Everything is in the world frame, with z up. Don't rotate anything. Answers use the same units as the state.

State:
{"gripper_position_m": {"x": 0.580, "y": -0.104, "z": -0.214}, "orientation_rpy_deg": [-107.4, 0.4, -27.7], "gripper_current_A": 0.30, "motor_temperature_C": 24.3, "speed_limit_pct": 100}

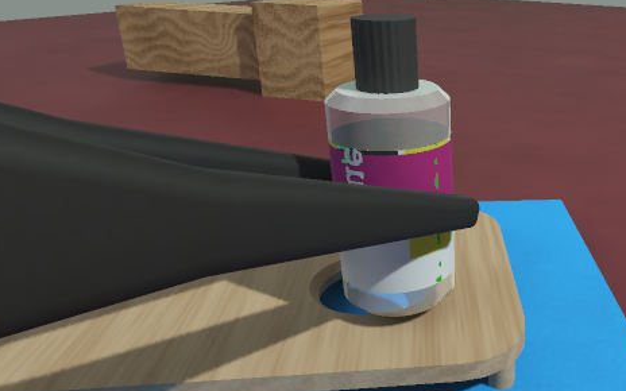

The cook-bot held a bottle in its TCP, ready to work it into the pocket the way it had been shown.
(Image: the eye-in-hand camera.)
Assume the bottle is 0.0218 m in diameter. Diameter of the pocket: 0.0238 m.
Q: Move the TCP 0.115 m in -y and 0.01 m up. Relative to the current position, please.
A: {"x": 0.000, "y": -0.115, "z": 0.010}
